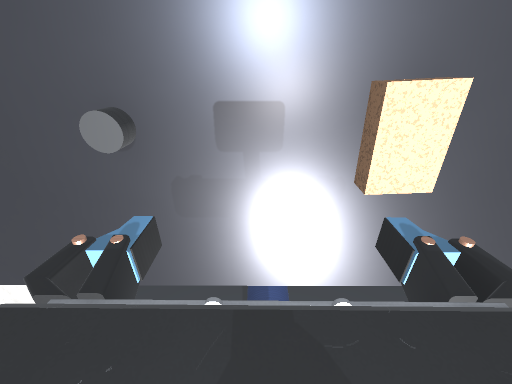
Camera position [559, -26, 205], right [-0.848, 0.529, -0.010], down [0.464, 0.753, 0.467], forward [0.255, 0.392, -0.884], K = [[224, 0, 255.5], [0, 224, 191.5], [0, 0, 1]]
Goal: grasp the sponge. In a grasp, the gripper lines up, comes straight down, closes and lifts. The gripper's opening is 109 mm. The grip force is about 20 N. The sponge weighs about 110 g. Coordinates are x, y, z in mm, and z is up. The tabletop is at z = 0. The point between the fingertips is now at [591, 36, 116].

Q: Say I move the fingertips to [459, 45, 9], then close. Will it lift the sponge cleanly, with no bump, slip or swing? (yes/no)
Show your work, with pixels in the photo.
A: Open fingertips: [344, 83] and [484, 82]
Their height above the table: 9 mm
Way in: clear.
The fingers overlap it by 17 mm from their tips.
Width at the pads: 59 mm
Once gripped, the pads press on it head-on.
Weight: about 110 g
Center of mass: [403, 139], 43 mm horizontally from the middle of where it's gripped
The pads can hold that.
Answer: yes

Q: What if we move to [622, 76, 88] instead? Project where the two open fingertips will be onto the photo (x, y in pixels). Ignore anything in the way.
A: [181, 262] and [334, 263]

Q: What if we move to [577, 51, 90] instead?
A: [210, 211] and [388, 212]

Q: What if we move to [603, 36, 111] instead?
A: [145, 234] and [351, 235]

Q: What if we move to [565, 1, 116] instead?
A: [145, 146] and [415, 146]
